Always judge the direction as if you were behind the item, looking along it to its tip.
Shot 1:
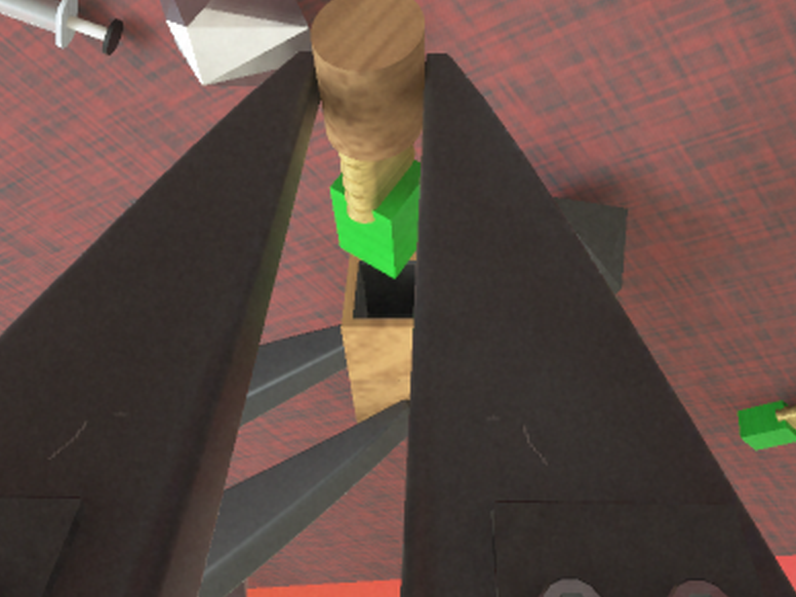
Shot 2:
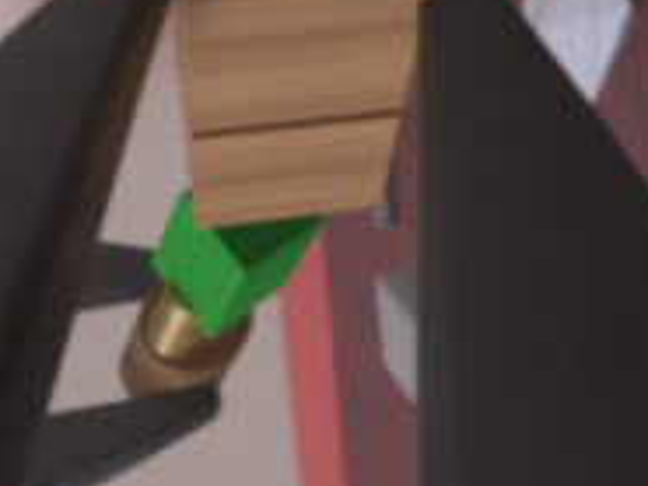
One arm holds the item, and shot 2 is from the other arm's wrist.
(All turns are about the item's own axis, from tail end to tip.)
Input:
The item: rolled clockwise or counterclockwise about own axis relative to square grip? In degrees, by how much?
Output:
Clockwise, 31°
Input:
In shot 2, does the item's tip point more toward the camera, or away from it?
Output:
Toward
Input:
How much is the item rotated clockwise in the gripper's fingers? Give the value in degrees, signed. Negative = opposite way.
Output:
31
